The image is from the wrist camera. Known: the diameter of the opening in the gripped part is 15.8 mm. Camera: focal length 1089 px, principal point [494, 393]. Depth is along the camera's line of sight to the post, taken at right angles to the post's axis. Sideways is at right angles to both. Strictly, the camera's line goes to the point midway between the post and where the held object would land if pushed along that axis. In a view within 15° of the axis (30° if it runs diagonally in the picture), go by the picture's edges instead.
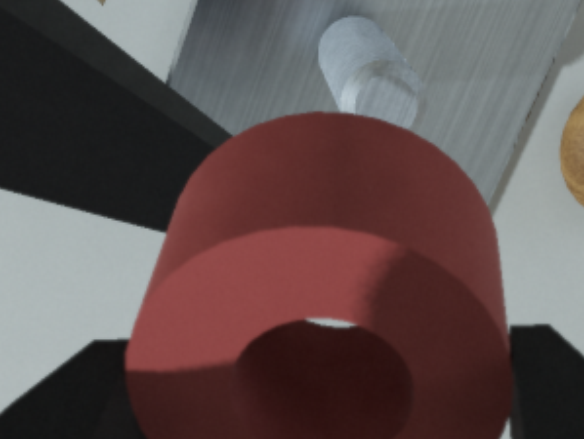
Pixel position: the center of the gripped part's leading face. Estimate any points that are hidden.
[337, 263]
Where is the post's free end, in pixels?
[386, 107]
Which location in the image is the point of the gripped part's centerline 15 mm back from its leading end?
[327, 350]
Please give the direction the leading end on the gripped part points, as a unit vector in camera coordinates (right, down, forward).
[-0.05, -0.62, 0.78]
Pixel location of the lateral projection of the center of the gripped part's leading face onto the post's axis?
[490, 283]
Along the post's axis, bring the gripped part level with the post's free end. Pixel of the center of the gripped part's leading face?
[284, 89]
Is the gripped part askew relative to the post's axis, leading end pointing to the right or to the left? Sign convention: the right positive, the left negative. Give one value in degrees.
+13
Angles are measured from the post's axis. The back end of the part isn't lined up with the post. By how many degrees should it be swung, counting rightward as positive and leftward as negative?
+13°
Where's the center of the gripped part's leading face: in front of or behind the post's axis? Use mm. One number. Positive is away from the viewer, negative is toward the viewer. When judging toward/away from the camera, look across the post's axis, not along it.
-9.2
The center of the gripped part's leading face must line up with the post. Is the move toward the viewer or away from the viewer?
away
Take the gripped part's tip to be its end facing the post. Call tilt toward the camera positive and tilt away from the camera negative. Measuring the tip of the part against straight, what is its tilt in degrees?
+5°
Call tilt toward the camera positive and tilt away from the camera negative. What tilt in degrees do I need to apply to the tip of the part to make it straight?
-5°
